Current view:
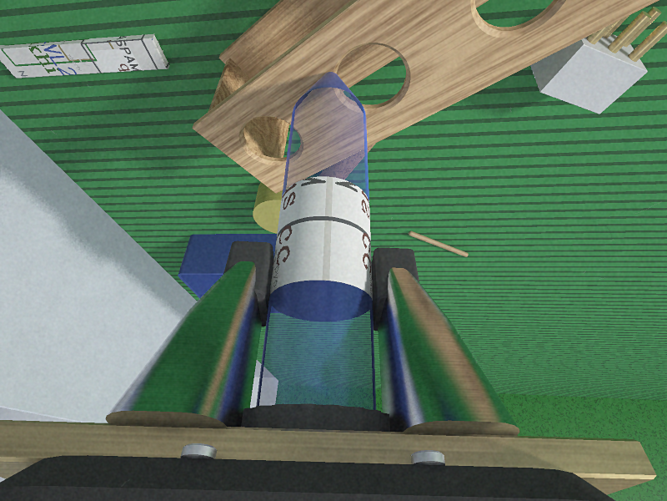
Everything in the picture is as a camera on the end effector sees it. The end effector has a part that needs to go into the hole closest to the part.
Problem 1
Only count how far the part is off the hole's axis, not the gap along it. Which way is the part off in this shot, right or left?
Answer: It's off to the left.
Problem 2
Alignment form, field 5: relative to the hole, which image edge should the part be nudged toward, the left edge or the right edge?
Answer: Right edge
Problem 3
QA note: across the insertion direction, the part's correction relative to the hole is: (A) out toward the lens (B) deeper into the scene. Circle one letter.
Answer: B
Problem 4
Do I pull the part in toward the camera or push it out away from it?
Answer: Push it out away from the camera, 0.7 mm.
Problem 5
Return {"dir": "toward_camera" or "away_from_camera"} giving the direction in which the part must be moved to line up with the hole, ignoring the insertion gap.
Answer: {"dir": "away_from_camera"}
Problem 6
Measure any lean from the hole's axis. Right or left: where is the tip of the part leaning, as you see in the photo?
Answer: left
